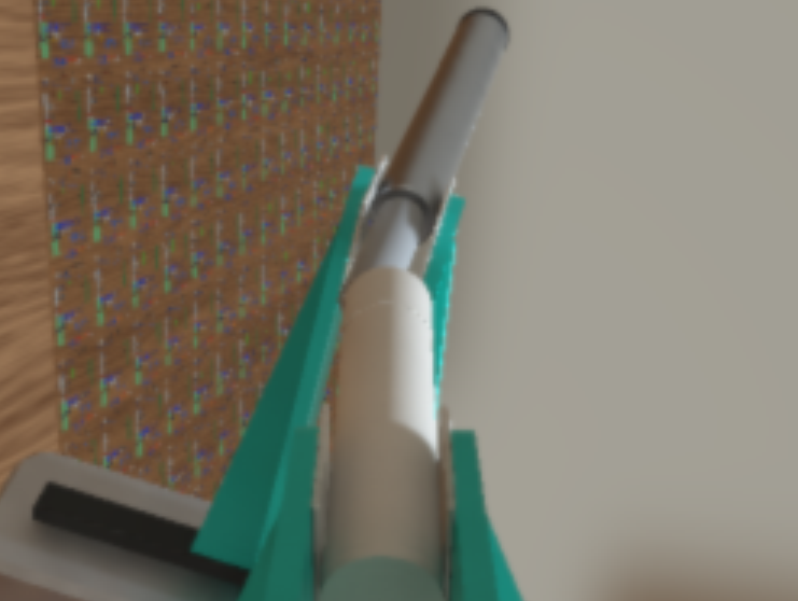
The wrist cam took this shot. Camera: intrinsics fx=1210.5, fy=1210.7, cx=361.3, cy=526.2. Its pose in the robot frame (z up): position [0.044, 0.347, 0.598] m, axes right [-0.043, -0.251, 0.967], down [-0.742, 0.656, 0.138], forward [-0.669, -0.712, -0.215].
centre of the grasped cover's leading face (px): (387, 306)
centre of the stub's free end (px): (363, 306)
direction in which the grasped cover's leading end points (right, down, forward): [0.03, -0.57, 0.82]
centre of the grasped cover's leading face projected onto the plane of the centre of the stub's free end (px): (389, 301)
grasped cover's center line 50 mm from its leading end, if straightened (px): (304, 506)

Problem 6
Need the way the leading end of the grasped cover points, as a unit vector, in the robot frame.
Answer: [-0.12, -0.97, -0.23]

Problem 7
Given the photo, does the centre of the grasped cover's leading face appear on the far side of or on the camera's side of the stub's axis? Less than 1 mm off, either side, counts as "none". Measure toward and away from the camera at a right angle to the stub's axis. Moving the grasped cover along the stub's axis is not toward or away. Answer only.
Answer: camera's side

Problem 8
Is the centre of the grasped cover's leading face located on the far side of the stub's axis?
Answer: no

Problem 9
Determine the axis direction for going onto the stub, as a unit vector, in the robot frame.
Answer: [-0.02, -1.00, -0.03]

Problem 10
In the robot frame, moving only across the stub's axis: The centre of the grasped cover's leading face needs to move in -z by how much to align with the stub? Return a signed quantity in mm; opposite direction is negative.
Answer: 4

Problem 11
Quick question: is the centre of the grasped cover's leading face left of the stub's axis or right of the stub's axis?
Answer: right

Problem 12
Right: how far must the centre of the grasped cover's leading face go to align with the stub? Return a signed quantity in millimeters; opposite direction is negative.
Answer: -4

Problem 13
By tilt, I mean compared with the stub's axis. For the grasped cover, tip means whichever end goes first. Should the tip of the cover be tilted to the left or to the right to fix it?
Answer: The tip should be tilted to the right.

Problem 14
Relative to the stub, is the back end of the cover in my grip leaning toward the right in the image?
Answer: Yes

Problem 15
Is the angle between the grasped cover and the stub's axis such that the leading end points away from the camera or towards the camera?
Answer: away

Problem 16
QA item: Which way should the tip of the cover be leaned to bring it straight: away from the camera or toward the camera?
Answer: The tip should be leaned 10° toward the camera.

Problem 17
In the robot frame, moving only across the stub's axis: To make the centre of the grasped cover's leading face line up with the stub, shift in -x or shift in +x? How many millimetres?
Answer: -x, 1 mm
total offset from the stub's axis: 5 mm
